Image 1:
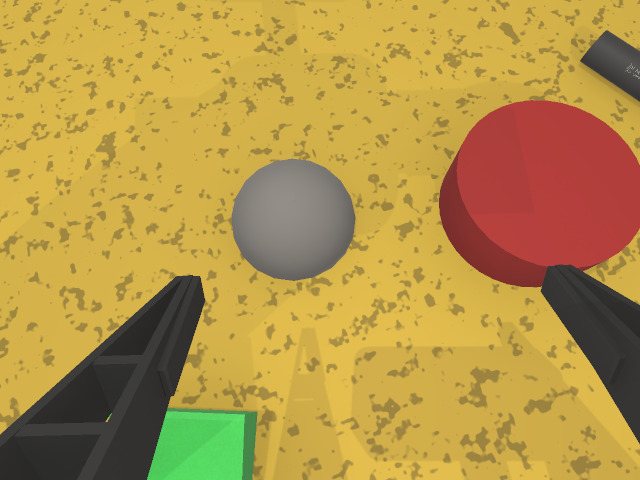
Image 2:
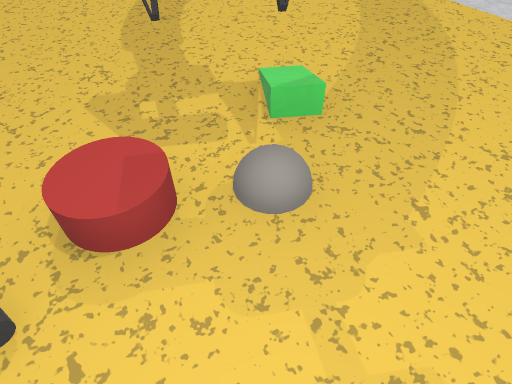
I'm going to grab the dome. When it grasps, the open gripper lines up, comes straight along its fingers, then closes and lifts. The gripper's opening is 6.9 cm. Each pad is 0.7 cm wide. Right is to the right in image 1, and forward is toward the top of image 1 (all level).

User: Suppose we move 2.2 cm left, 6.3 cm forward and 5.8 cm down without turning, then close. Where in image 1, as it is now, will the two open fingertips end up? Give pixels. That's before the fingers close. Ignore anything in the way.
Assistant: (199, 156) and (385, 150)

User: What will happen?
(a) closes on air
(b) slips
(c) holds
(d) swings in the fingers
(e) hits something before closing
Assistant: a

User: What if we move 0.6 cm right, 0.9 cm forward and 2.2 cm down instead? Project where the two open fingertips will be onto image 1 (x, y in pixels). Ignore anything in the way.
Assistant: (252, 270) and (524, 263)

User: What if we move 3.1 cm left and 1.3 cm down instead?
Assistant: (84, 301) and (382, 292)

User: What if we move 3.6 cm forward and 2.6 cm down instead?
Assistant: (237, 183) and (481, 175)

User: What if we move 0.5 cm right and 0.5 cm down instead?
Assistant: (230, 293) and (554, 284)

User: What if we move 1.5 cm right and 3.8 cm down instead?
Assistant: (292, 318) and (536, 311)

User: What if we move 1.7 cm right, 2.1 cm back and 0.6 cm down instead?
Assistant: (286, 398) and (631, 388)
